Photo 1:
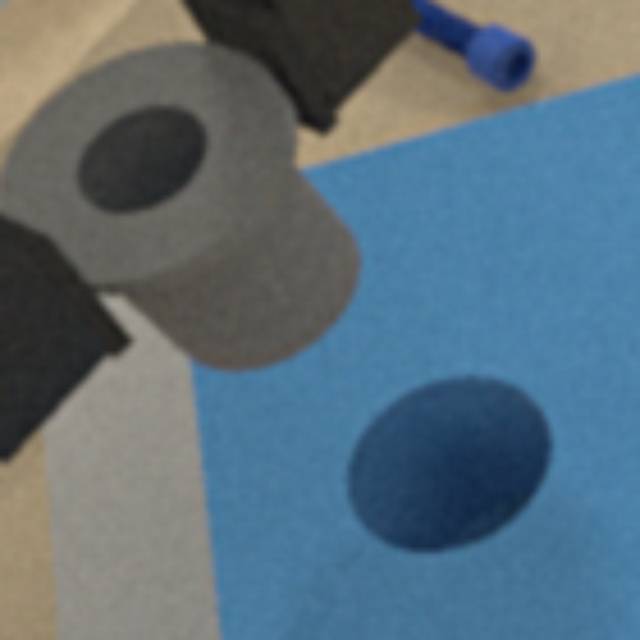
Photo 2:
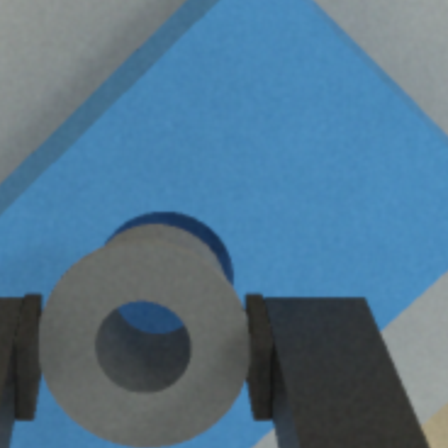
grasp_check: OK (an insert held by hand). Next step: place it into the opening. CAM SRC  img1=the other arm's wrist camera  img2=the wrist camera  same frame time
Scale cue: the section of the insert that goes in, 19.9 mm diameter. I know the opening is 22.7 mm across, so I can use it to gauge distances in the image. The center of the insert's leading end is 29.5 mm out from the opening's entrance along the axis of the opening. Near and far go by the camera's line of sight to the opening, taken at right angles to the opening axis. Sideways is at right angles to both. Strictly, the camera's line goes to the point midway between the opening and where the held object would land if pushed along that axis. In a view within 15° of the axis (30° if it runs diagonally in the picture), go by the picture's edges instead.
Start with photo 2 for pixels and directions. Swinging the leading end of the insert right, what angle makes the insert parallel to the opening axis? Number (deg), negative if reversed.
-3
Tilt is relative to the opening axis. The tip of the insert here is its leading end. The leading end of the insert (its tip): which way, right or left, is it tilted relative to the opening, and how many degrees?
Right, 3°
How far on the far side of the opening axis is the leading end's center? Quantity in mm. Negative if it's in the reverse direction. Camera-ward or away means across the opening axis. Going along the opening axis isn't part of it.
-8.7
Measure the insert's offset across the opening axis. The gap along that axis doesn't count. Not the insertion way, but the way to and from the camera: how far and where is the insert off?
8.7 mm too close to the camera
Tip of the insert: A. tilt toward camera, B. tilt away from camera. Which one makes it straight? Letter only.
A
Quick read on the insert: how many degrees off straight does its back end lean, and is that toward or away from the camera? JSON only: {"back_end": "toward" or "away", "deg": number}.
{"back_end": "toward", "deg": 2}
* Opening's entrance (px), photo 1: (449, 462)
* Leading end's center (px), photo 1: (263, 285)
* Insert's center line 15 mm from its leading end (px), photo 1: (179, 197)
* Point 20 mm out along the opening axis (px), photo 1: (375, 363)
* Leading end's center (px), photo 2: (156, 292)
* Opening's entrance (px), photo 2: (164, 277)
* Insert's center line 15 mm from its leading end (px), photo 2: (147, 330)
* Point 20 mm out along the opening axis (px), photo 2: (162, 324)
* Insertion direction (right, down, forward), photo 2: [0.03, -0.19, 0.98]
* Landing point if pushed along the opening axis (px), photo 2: (161, 226)
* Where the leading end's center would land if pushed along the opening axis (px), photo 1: (383, 438)
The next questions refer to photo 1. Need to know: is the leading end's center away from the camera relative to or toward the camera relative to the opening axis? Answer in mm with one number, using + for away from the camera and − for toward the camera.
7.8
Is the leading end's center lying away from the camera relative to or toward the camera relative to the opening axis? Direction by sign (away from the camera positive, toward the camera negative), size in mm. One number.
7.8
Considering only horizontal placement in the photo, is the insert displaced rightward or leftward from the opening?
It's displaced leftward.
